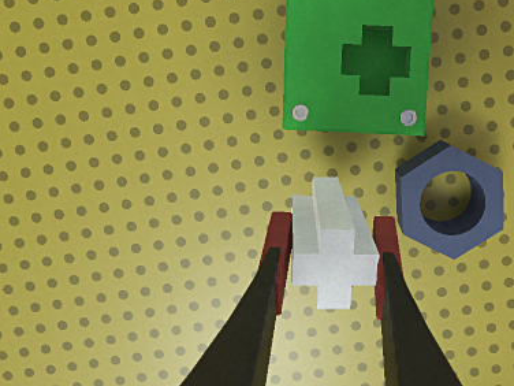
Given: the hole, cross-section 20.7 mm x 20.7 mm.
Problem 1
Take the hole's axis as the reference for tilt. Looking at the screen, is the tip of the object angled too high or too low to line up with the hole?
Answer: Too high

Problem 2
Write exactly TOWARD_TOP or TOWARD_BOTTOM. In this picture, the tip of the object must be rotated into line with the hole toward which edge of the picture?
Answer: TOWARD_BOTTOM

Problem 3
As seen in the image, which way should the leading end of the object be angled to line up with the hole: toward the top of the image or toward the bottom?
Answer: bottom

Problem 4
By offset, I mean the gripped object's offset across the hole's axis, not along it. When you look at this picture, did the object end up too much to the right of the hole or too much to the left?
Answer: left

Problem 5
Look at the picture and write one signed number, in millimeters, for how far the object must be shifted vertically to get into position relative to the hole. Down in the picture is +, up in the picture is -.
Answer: -43.4 mm

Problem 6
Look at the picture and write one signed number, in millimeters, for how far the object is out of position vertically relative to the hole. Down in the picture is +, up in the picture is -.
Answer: +43.4 mm

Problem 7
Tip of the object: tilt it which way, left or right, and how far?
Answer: 5° to the right

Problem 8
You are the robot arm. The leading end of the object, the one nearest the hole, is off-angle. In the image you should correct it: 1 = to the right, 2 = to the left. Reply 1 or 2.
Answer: 1
